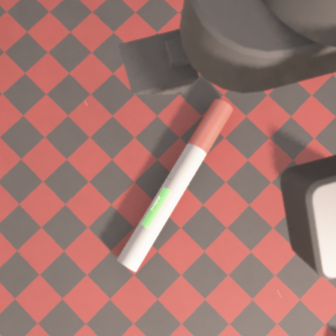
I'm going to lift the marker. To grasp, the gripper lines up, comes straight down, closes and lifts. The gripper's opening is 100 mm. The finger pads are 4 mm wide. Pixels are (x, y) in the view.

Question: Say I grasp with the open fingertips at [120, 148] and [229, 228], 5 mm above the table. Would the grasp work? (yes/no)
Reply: yes
